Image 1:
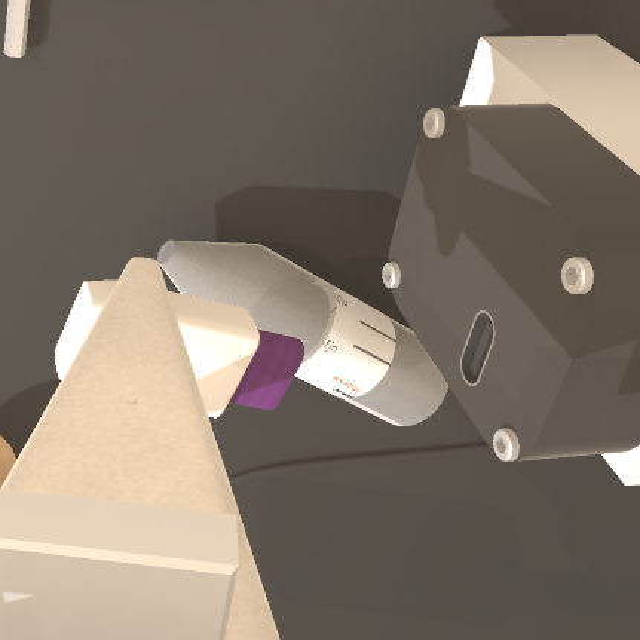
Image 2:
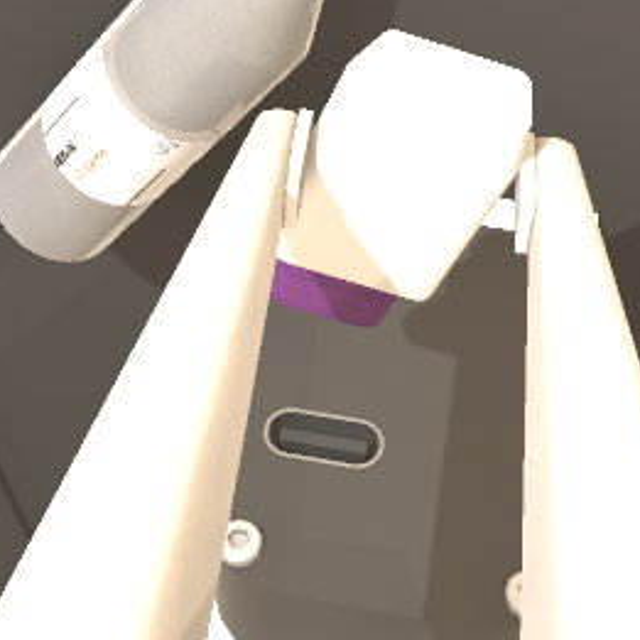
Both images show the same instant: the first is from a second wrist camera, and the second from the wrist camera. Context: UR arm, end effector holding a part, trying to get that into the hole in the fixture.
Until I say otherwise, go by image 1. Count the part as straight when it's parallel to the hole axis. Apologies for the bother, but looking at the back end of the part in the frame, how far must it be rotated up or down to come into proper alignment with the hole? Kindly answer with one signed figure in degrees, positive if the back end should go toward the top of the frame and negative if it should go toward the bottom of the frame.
-14°
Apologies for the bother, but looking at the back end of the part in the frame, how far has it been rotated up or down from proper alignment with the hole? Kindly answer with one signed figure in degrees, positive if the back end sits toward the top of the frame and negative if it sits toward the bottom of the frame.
+14°
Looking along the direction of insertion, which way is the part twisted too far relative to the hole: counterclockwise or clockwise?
counterclockwise
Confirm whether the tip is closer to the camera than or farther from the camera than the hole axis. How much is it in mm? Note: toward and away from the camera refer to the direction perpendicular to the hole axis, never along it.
3.7 mm closer
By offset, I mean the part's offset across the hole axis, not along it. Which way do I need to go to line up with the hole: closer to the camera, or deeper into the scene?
Deeper into the scene.
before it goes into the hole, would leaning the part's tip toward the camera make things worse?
no
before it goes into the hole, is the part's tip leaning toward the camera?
no
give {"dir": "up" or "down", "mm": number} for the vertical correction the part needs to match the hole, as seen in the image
{"dir": "up", "mm": 2.6}
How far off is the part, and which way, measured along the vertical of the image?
2.6 mm toward the bottom
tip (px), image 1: (284, 374)
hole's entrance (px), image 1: (477, 348)
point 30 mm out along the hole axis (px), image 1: (330, 358)
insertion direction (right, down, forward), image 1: [0.99, -0.05, 0.13]
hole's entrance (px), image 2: (323, 437)
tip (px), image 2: (323, 295)
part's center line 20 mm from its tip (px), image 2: (380, 203)
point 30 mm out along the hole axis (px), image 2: (325, 314)
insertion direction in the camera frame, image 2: [-0.01, 0.69, 0.72]
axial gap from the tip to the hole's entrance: 40.6 mm
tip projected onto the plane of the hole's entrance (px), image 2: (321, 466)
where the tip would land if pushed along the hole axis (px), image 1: (488, 361)
